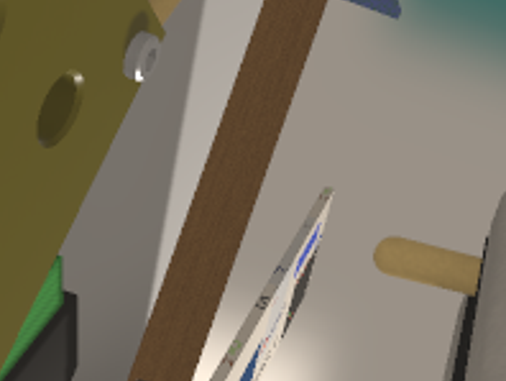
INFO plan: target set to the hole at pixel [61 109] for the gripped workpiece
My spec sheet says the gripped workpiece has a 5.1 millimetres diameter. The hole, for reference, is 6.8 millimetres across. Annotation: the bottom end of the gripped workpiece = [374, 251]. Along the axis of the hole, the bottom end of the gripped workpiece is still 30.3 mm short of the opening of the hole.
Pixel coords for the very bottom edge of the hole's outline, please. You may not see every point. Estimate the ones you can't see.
[46, 143]

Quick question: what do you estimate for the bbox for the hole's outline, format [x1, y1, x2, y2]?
[39, 74, 81, 143]

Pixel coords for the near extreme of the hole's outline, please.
[45, 103]

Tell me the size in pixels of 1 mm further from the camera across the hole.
4.7

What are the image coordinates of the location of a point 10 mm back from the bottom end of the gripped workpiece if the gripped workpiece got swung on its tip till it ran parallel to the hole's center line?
[449, 274]

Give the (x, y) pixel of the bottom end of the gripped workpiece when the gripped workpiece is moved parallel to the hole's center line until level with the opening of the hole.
[131, 174]

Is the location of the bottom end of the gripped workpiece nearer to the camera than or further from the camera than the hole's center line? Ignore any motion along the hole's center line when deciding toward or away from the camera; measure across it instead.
further

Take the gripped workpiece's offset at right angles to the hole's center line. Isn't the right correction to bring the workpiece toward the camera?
Yes

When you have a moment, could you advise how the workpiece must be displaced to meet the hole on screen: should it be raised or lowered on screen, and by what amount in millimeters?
Raised, 4.3 mm

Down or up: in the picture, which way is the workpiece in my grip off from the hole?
down

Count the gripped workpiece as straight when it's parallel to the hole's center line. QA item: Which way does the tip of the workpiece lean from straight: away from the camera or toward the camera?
The tip leans 6° toward the camera.

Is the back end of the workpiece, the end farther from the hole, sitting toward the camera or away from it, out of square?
Away from it

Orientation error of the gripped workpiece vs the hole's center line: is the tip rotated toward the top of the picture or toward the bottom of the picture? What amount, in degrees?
3° down

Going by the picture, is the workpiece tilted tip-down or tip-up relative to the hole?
tip-down
